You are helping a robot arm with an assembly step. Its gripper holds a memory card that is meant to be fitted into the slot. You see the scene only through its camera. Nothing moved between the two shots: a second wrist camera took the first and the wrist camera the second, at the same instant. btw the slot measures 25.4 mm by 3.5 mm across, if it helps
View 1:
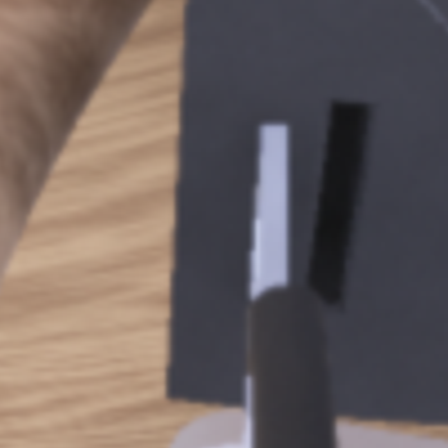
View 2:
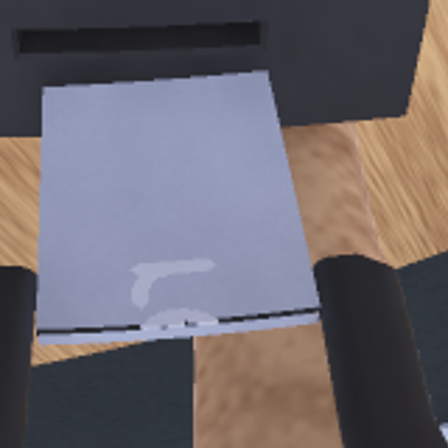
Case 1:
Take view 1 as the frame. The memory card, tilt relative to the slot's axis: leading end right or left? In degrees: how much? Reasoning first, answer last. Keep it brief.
Leading end at (267, 222)
10 mm back along its center line: (265, 297)
If it were straight, that would be at (257, 294)
The difference has a component of 8.0 px right
At about 11.43 px/mm, that's 8.0 / 11.43 = 0.7 mm
Its back end leans asin(0.7 / 10) = 4° that way, so its leading end points left
Answer: Left, 4 deg

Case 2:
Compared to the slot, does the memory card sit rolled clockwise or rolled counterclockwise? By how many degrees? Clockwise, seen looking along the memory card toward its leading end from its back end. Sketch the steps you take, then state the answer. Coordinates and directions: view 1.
Across its leading end, its midline runs from (256, 222) to (278, 223)
Matched to the slot, that would run from (256, 221) to (278, 223)
So it's rolled about 1° counterclockwise
Answer: Counterclockwise, 1 deg

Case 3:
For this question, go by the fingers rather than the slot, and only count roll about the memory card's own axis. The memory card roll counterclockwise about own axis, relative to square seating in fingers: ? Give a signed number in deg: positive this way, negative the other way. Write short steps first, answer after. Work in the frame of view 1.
Across its leading end, its midline runs from (256, 222) to (278, 223)
Square in the fingers, that would run from (256, 221) to (278, 223)
So it's rolled about 1° counterclockwise
Answer: +1

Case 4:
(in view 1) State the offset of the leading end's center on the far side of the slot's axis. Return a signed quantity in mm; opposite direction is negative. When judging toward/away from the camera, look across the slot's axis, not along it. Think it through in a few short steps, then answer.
View 1: leading end at (267, 222), slot at (335, 214)
View 2: leading end at (155, 86), slot at (140, 42)
Let g be the gap along the axis, d the offset away from view 1's camera, and s the offset to the right in view 1
s ≈ -6.3 mm
In view 1 it looks 1.1 mm out along the axis: 0.65 g + 0.76 d + 0.03 s = 1.1
In view 2 it looks 1.5 mm across the axis (right is positive): 1.0 d - 0.02 s = 1.5
Solving: g = 0.4 mm, d = 1.4 mm
Answer: +1.4
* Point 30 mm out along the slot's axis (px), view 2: (150, 287)
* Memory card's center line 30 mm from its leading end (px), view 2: (178, 314)
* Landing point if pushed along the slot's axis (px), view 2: (155, 82)
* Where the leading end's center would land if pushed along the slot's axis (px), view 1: (267, 218)

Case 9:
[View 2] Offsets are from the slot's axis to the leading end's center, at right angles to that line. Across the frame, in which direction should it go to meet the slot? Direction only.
left
